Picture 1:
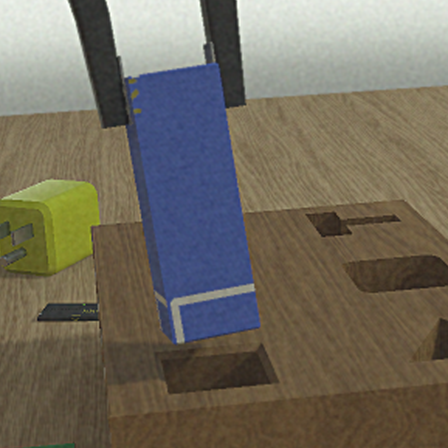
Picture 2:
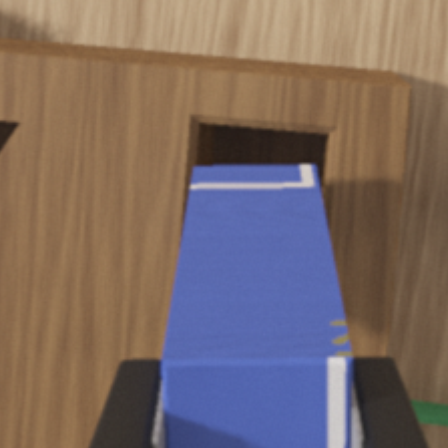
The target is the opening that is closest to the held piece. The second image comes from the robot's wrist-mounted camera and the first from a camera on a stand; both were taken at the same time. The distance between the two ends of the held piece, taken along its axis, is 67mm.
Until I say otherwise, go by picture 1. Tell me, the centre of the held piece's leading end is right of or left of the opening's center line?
Left

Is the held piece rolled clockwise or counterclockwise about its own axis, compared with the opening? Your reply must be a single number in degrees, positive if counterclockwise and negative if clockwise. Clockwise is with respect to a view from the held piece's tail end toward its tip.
5

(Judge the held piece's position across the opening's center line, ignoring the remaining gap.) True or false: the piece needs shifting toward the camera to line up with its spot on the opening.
True

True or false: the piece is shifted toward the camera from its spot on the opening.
False

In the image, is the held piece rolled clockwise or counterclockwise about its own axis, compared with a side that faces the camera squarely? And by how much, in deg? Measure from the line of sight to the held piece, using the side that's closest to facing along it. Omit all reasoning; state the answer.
9° counterclockwise

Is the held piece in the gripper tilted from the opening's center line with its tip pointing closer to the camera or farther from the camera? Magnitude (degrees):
10° closer

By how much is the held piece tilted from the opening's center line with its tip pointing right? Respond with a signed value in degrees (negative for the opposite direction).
6

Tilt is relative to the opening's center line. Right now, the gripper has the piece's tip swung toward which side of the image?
Right
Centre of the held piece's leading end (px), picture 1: [209, 330]
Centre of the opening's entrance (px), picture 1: [214, 367]
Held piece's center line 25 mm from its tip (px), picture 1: [193, 236]
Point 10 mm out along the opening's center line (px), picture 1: [212, 331]
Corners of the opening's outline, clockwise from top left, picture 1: [160, 354], [256, 344], [272, 381], [168, 391]
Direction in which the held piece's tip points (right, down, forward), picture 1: [0.16, 0.98, 0.14]
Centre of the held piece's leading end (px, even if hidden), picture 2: [255, 221]
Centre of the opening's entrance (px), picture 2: [258, 194]
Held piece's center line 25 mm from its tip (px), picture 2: [256, 282]
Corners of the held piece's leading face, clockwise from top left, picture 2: [197, 168], [312, 166], [311, 272], [200, 273]
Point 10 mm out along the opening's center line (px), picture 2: [254, 204]
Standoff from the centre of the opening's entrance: 9 mm
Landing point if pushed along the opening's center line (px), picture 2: [258, 211]
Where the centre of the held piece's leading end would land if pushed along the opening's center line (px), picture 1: [211, 362]
